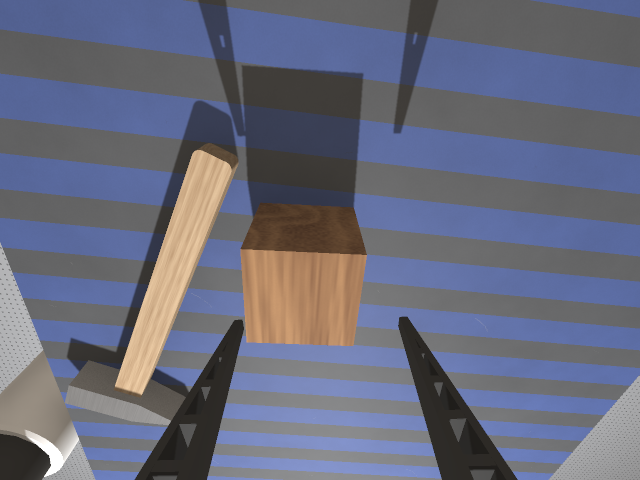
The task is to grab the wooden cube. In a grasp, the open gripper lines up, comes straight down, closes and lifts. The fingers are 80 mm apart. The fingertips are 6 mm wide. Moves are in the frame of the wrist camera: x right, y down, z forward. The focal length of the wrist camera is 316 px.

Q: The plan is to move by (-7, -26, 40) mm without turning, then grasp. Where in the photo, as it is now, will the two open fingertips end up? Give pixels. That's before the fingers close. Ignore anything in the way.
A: (247, 267) and (372, 265)

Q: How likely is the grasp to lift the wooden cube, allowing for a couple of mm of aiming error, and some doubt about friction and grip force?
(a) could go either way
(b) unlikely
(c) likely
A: c

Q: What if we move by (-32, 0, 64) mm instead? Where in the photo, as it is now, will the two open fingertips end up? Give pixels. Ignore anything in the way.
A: (220, 300) and (331, 298)

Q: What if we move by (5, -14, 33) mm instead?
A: (263, 287) and (392, 285)
